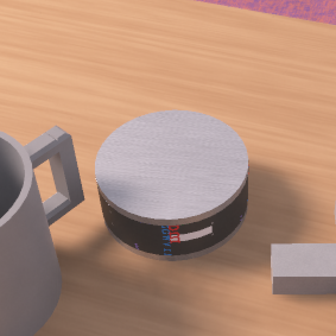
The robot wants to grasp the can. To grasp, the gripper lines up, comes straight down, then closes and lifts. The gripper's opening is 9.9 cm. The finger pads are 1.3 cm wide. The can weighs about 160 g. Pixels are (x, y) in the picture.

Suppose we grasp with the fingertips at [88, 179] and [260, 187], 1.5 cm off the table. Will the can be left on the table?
No
